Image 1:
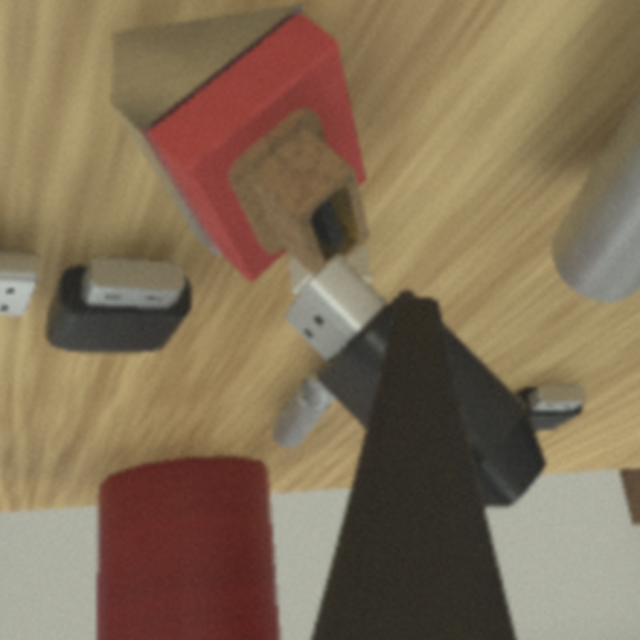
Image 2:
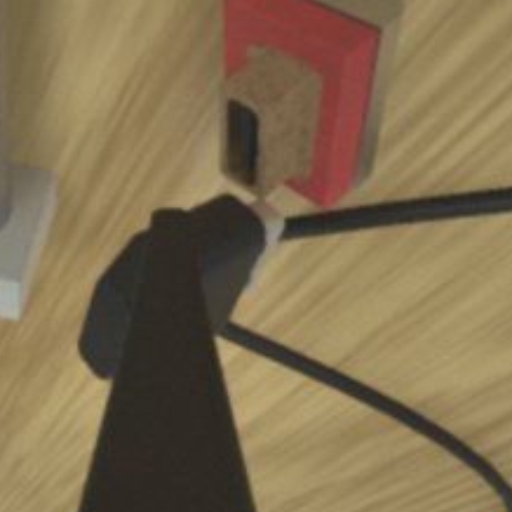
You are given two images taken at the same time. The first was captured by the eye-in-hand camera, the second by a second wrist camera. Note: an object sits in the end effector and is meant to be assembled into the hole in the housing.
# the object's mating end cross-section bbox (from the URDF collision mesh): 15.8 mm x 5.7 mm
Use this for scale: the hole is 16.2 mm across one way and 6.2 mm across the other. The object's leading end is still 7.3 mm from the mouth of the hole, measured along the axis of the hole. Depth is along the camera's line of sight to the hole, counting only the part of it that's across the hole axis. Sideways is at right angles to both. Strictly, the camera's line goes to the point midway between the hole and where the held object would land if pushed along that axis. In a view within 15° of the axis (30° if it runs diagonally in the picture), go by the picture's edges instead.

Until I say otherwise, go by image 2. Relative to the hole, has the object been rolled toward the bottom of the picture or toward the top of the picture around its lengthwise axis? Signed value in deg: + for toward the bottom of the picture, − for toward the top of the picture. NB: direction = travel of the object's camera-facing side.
+7
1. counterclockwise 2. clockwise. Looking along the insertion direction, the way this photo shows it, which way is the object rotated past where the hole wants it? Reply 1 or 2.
2
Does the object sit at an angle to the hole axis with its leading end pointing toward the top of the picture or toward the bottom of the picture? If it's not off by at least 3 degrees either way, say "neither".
Down
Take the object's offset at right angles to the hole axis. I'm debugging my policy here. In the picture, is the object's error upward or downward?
Downward
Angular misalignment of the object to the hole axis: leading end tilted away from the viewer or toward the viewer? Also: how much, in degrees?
16 degrees away
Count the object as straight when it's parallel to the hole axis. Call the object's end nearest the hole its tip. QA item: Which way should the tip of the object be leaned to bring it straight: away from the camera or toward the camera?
The tip should be leaned 16° toward the camera.
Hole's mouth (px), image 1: x=336, y=228
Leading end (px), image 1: x=309, y=286
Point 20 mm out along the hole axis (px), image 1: x=453, y=334
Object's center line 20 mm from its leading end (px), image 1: x=439, y=417
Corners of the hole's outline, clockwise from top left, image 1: x=307, y=215, x=346, y=181, x=361, y=240, x=327, y=271
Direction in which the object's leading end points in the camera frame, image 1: [-0.71, -0.71, 0.04]
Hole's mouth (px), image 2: x=242, y=144
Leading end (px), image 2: x=255, y=244
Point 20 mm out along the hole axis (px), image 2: x=148, y=220
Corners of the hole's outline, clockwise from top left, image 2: x=226, y=95, x=259, y=113, x=256, y=190, x=226, y=171
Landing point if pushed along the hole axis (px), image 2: x=286, y=216
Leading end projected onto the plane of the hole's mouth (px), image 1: x=265, y=244
